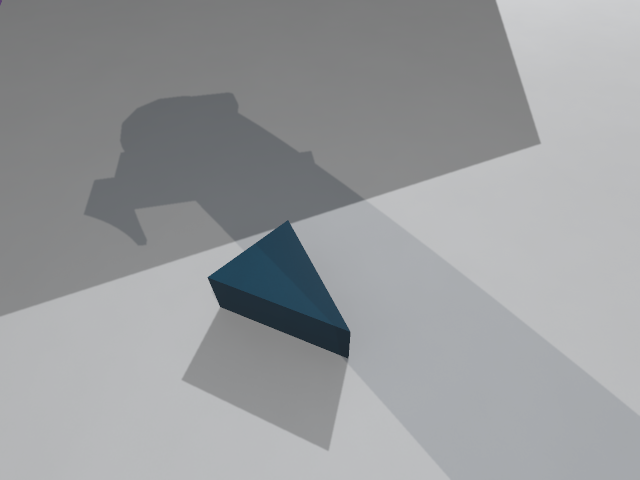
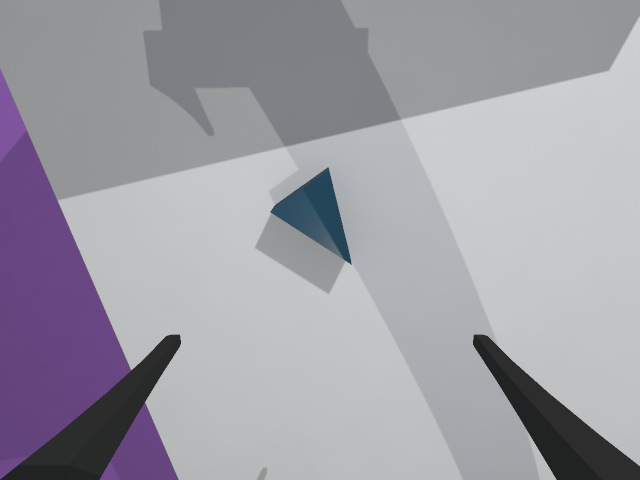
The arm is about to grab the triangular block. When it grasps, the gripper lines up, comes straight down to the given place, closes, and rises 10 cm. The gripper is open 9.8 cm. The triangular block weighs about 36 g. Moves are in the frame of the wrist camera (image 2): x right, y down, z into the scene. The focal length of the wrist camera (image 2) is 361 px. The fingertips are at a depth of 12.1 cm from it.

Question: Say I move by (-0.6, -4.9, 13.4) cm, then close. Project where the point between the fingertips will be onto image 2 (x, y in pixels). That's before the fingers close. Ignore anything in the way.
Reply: (314, 216)

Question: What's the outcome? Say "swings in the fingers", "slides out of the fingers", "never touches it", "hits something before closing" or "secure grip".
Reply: secure grip
